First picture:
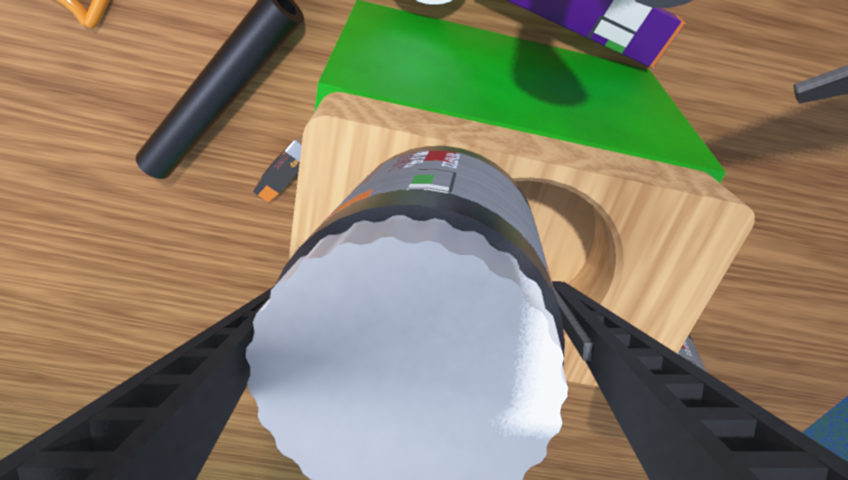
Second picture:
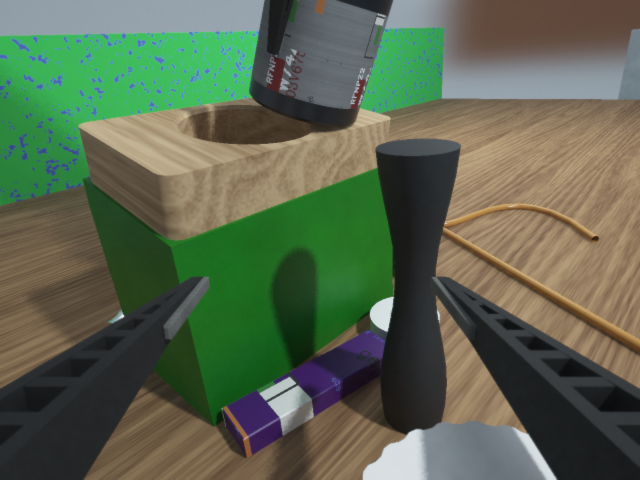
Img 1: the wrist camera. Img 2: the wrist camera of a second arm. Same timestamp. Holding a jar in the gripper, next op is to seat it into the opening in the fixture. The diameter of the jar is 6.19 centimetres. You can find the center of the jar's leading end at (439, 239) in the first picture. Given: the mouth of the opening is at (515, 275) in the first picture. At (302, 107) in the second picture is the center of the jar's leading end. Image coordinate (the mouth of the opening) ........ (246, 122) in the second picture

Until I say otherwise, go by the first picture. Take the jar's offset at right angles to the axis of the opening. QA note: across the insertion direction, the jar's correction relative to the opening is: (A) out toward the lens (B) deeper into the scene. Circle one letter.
B
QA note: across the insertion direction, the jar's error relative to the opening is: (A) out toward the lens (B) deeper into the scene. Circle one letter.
A
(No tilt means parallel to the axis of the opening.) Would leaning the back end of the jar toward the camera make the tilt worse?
Yes
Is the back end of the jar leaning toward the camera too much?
Yes
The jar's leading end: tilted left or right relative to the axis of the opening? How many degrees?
right, 5°
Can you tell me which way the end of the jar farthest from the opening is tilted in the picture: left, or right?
Left
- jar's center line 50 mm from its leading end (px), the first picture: (421, 309)
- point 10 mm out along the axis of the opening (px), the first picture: (520, 292)
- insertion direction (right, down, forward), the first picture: [0.00, -0.49, 0.87]
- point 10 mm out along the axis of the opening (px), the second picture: (245, 103)
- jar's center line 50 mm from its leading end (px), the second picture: (326, 10)
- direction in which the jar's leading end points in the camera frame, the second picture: [-0.26, 0.83, 0.49]
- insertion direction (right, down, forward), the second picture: [-0.06, 0.86, 0.51]
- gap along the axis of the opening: 6.0 mm
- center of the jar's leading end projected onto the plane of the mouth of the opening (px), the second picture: (302, 118)
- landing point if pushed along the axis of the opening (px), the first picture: (438, 230)
